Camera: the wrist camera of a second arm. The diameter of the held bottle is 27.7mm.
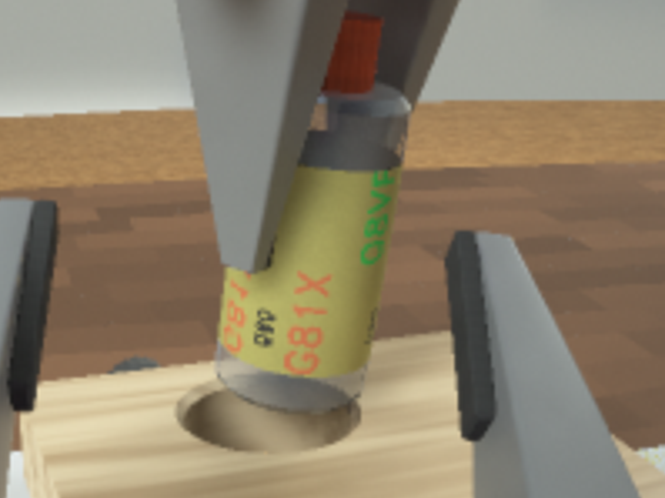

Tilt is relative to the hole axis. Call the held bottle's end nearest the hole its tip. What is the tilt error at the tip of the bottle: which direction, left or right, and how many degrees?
Left, 6°
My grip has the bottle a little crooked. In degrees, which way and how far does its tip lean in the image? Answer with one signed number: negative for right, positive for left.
6°
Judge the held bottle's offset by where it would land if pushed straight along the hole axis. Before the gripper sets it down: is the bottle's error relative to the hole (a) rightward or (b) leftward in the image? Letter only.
a
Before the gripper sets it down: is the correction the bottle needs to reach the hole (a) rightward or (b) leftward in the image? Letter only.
b
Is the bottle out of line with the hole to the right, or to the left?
right
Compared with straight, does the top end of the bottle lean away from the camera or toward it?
toward
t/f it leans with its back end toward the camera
true
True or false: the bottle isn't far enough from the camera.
False
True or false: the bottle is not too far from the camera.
False
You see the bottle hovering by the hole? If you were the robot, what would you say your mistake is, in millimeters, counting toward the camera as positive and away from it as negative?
-6 mm
